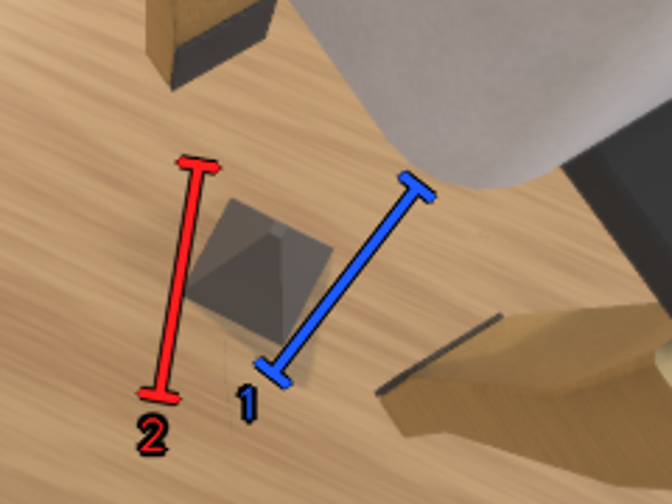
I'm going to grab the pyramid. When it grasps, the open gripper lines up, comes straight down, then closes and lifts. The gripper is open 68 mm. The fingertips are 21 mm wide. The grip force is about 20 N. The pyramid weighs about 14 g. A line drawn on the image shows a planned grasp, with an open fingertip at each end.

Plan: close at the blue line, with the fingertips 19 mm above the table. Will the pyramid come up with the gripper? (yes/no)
no
